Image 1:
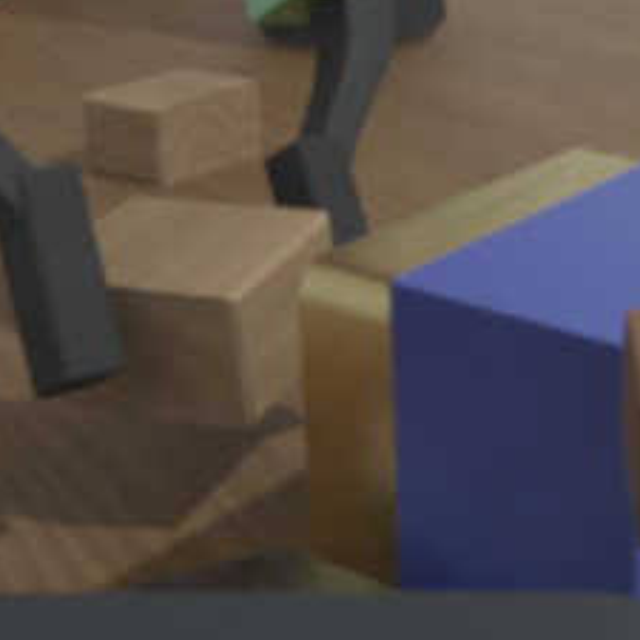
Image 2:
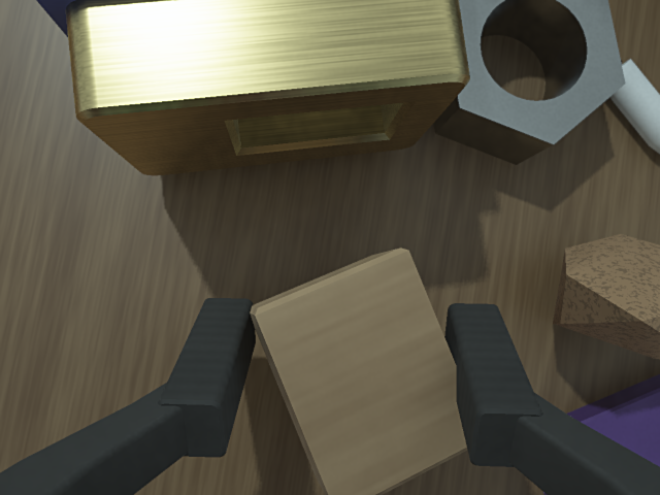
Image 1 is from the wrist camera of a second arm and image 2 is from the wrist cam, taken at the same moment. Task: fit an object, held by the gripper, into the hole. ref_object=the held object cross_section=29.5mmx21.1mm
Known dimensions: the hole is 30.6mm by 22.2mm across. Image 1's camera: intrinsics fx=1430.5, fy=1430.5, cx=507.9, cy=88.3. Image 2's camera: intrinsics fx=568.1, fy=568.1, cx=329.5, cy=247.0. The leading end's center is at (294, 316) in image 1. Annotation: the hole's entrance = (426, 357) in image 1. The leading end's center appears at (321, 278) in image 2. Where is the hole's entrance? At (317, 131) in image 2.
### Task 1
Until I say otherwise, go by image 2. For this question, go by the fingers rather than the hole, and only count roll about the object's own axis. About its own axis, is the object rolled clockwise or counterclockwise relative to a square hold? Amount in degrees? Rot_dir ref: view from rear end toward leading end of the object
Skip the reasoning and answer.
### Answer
clockwise, 15°

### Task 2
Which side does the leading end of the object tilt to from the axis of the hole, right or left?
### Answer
left

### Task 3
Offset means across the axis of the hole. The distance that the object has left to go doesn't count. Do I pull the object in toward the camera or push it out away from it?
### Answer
Pull it in toward the camera, 1.4 mm.

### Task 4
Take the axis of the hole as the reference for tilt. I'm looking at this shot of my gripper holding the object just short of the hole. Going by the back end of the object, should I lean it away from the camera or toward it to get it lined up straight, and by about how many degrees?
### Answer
Toward the camera, 4°

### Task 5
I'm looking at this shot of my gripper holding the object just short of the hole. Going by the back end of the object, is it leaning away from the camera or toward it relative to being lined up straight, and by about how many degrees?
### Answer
Away from the camera, 4°

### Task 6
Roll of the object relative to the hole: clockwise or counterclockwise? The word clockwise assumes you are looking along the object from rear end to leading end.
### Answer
clockwise

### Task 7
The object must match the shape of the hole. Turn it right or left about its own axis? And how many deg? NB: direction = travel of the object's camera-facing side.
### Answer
left, 7°
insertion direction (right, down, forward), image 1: [0.80, 0.13, -0.58]
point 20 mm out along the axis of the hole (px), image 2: (330, 234)
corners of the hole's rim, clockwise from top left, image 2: (232, 122), (407, 104), (385, 138), (241, 153)
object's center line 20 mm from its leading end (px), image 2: (360, 375)
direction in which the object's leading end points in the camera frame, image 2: [-0.38, -0.93, 0.00]
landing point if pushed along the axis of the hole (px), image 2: (303, 135)
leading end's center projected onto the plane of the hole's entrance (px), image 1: (439, 362)

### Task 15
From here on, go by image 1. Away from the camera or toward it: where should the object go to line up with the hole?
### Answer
Toward it
